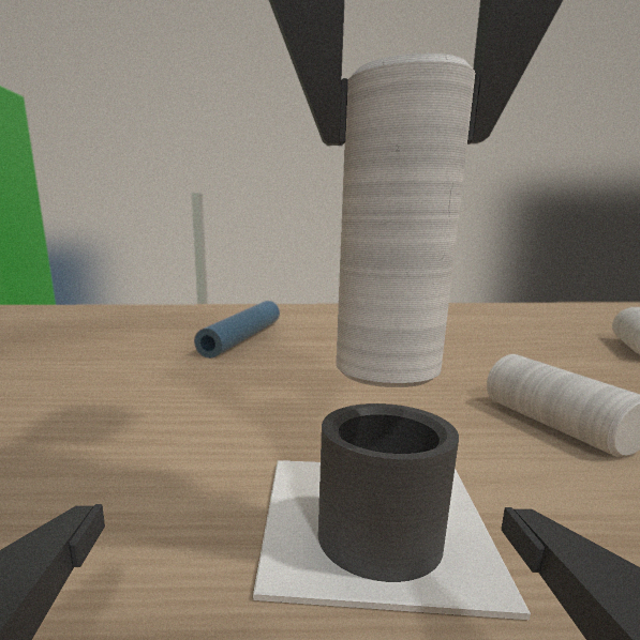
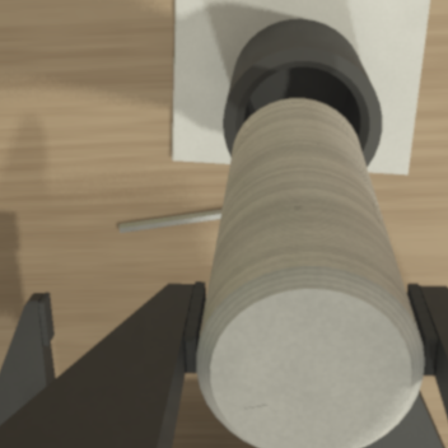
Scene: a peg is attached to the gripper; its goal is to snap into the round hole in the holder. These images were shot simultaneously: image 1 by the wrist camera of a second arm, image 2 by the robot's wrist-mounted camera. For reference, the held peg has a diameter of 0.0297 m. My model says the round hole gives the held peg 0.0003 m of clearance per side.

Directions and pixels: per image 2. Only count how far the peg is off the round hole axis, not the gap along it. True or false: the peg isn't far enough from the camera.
False
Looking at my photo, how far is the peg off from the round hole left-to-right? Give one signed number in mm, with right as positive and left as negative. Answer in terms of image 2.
-2.2 mm
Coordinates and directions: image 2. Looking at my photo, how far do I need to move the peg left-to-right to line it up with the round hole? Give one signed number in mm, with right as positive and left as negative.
+2.2 mm
